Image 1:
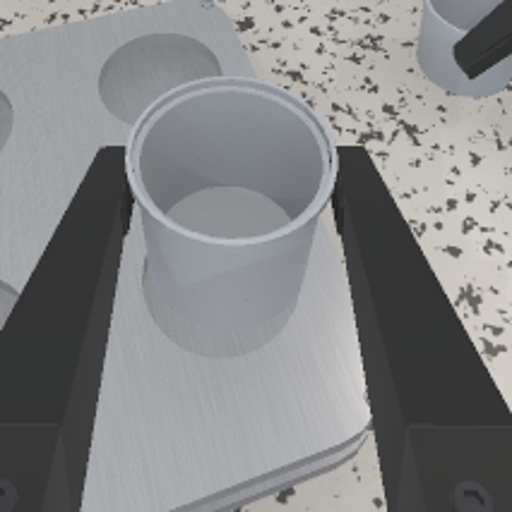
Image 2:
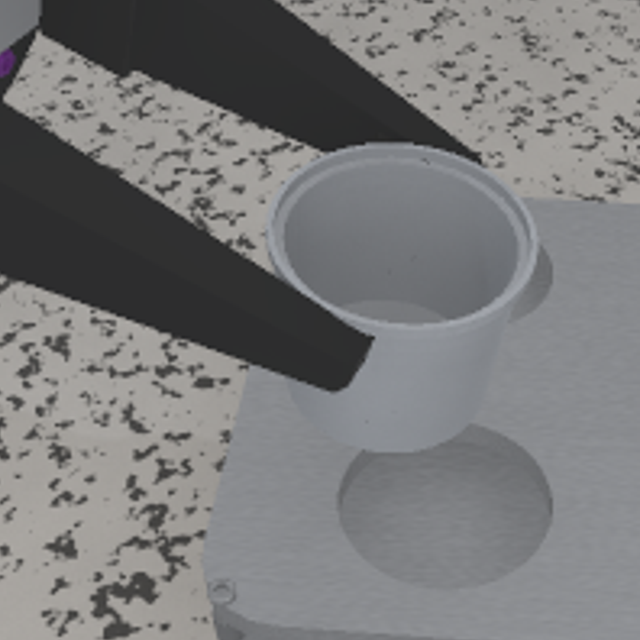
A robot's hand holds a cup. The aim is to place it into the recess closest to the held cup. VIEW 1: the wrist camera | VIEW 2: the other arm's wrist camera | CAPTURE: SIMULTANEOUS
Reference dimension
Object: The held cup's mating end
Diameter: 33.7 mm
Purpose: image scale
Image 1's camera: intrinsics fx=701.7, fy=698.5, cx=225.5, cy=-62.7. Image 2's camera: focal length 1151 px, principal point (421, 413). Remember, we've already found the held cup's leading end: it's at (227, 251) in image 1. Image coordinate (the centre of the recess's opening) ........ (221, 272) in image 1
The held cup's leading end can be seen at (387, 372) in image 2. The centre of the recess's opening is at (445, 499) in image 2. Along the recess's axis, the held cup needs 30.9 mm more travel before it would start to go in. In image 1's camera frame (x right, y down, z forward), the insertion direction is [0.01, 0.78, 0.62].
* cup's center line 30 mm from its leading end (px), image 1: (231, 156)
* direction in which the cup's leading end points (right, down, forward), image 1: [-0.02, 0.84, 0.54]
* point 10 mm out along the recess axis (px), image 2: (446, 464)
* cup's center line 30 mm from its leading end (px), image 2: (402, 238)
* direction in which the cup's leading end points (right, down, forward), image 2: [-0.10, 0.63, 0.77]
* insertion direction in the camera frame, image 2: [-0.01, 0.68, 0.73]
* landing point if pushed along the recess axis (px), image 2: (389, 489)
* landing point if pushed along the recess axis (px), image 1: (228, 315)

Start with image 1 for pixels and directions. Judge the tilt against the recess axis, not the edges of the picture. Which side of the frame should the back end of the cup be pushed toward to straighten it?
Left

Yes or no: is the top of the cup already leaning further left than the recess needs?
no

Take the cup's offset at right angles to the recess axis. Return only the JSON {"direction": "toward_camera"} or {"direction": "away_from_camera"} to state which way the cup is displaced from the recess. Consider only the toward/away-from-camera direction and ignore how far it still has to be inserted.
{"direction": "toward_camera"}

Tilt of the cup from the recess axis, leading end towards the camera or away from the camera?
towards

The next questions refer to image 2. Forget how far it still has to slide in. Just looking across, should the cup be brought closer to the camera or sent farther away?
closer

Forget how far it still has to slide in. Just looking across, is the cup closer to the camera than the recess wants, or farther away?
farther away
